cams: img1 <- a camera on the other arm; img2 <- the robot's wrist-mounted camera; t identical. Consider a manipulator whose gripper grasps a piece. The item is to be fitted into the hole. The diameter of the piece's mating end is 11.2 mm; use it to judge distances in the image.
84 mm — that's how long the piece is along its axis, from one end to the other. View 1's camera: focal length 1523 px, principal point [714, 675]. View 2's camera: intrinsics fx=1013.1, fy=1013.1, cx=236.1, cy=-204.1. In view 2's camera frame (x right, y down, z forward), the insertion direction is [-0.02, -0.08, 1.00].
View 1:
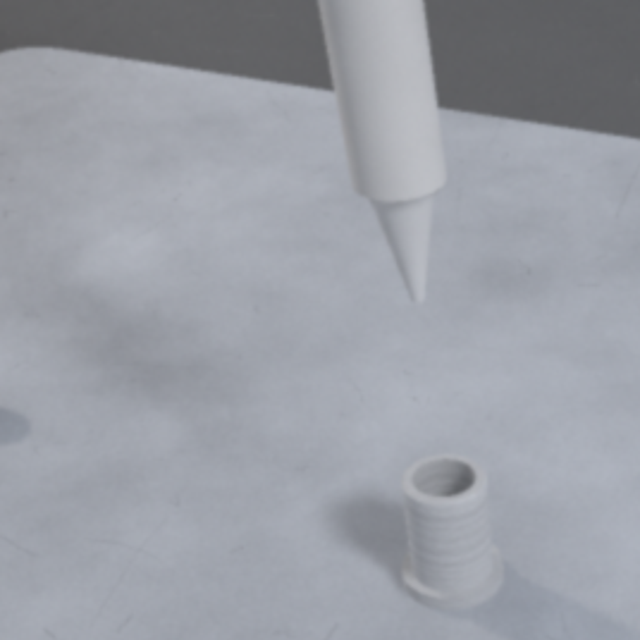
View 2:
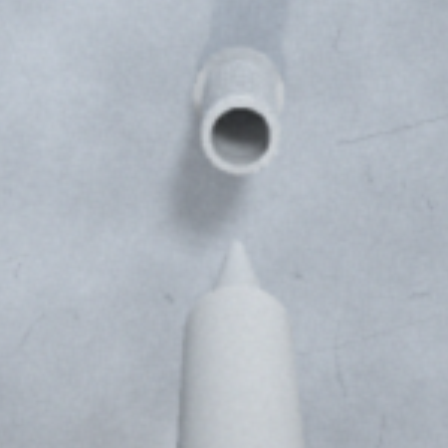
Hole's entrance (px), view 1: [444, 477]
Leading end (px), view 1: [417, 299]
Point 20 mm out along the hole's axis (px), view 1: [435, 387]
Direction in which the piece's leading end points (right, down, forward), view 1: [0.01, 0.74, 0.67]
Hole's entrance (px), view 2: [240, 136]
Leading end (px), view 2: [236, 246]
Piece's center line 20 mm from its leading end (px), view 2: [237, 328]
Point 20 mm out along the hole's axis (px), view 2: [242, 183]
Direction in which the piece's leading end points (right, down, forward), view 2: [-0.01, -0.14, 0.99]
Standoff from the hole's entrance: 36.0 mm
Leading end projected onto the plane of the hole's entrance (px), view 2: [233, 151]
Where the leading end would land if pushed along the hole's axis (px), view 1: [434, 469]

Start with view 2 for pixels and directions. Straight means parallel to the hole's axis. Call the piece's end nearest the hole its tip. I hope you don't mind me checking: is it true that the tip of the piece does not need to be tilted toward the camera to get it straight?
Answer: Yes

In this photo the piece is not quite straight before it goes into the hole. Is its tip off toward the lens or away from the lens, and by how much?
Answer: Toward the lens, 3.6°

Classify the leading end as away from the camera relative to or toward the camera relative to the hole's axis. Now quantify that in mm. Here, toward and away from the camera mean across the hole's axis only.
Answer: 2.9 mm away
